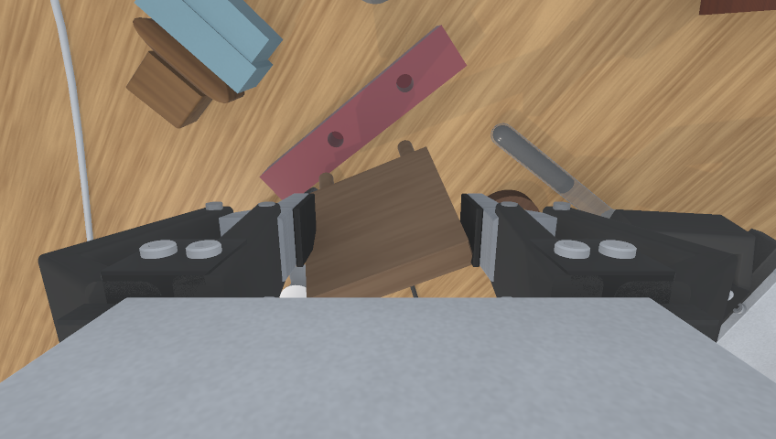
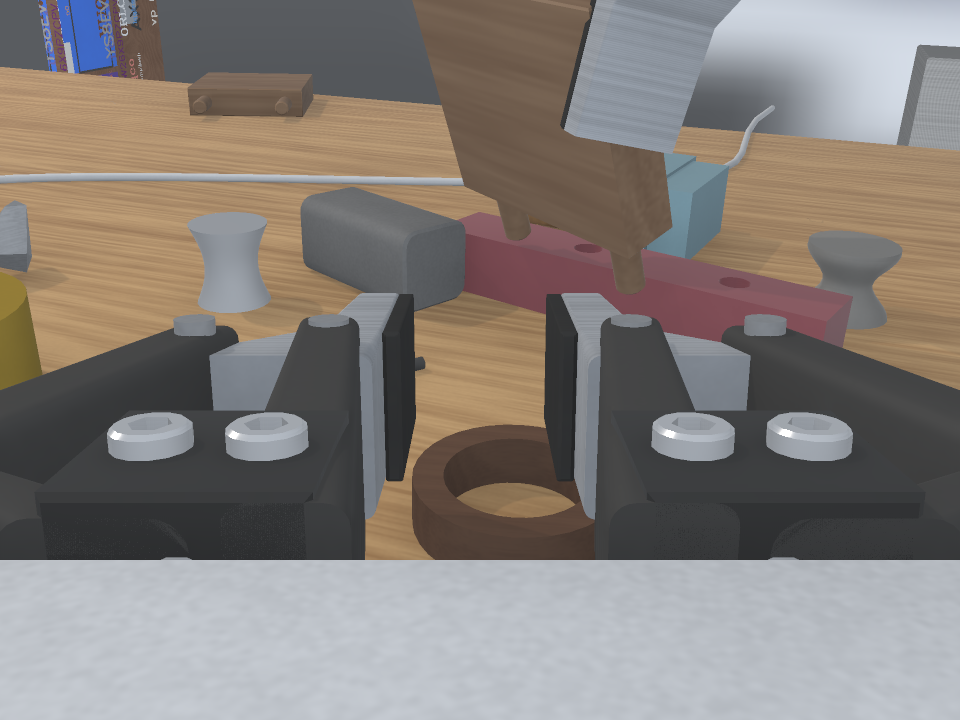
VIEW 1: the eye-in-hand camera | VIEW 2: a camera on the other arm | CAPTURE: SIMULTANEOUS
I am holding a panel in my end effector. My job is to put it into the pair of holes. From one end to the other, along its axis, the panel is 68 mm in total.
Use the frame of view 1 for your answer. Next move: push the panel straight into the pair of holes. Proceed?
Not yet. Swing the panel's rear end 10 deg left and 18 deg up in the image, pivoting on its leading end. Roll it 17 deg counterclockwise, as seen from its rear end. Move the panel 2.5 mm right and 21.8 mm up in the image. Then guide it straight in.
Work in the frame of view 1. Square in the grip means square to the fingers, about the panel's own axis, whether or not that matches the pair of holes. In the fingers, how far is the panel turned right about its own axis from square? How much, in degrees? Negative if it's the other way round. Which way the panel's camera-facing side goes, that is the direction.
-19
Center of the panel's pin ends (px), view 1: (364, 161)
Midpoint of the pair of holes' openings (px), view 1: (369, 112)
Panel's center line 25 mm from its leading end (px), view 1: (372, 197)
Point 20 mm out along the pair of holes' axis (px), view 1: (366, 121)
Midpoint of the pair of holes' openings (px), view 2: (658, 264)
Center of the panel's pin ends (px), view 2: (571, 259)
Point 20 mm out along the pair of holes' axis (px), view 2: (667, 183)
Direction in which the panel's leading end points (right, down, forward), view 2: [0.23, 0.74, 0.63]
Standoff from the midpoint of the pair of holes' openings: 2.2 mm
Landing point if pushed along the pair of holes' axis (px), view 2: (571, 267)
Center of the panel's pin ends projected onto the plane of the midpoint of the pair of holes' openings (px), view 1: (364, 160)
